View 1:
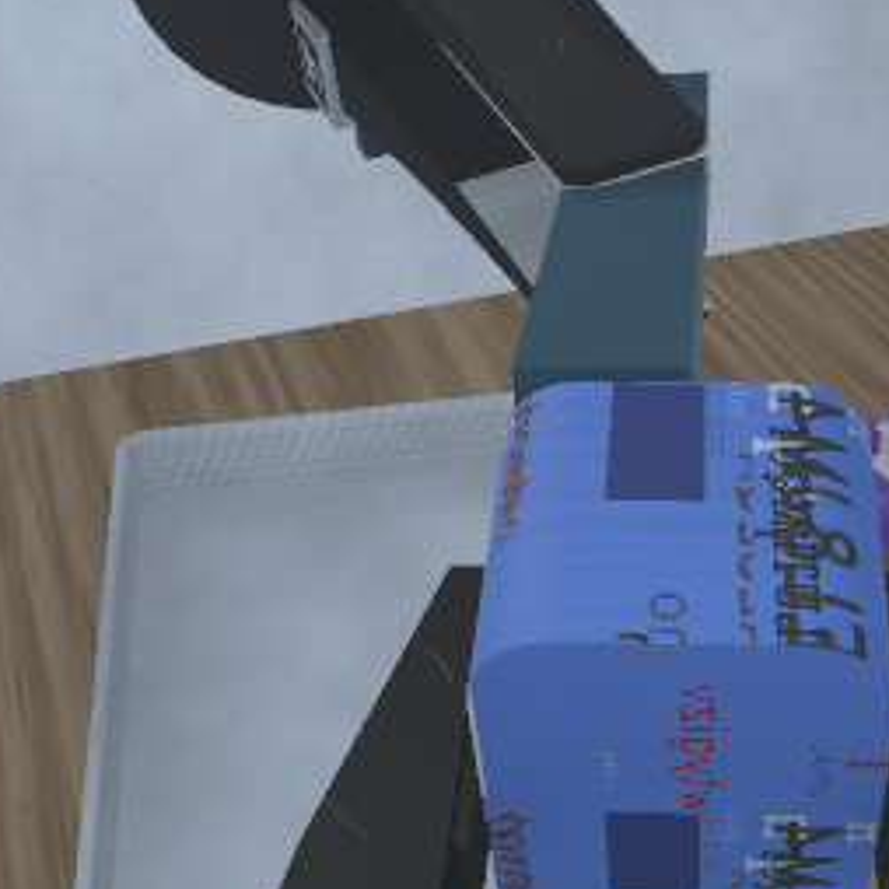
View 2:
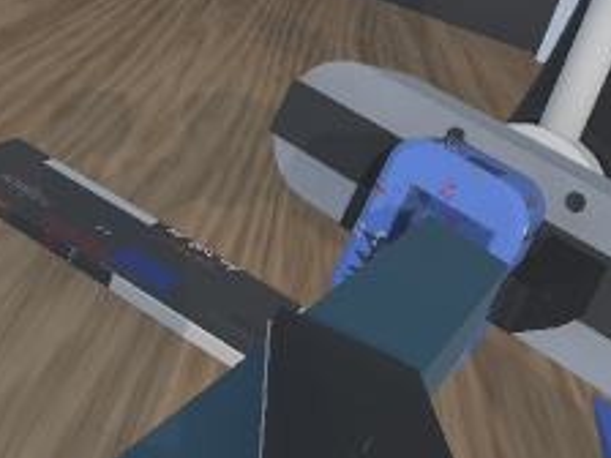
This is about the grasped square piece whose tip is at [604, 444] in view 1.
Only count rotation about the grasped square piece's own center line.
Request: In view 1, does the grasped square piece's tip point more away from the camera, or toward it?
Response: Toward
